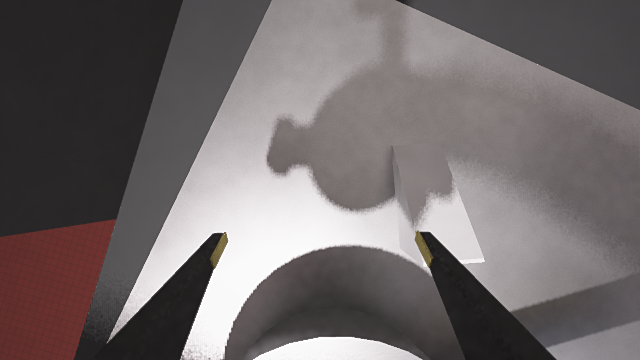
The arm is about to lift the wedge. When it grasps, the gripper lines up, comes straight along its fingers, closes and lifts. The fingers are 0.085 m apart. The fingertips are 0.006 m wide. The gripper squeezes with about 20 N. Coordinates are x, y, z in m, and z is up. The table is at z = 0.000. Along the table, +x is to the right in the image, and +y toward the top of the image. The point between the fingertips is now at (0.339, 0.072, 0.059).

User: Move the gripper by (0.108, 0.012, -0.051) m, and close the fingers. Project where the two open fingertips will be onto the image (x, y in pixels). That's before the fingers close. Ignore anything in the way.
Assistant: (419, 202) and (549, 201)

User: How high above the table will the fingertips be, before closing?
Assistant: 0.007 m

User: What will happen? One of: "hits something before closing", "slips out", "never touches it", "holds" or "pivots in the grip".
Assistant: hits something before closing
